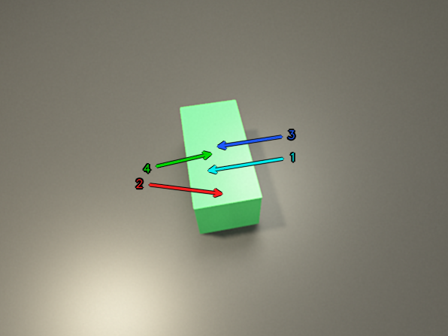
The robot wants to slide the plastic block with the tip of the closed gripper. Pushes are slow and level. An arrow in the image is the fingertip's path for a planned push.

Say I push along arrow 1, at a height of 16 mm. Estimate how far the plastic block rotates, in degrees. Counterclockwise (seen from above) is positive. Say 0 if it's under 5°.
0
